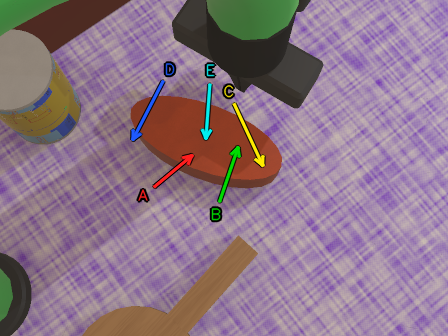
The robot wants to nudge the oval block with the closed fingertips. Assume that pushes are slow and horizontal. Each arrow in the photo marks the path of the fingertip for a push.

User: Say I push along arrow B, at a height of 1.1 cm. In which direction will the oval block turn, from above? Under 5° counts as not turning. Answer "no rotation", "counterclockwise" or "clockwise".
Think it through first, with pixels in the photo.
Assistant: The push goes from [219, 201] to [237, 147].
In the photo, it goes mostly up.
The center of mass is at [206, 142].
The push's line passes right of the center of mass.
Pushing up, right of the center of mass, turns it counterclockwise.
Answer: counterclockwise
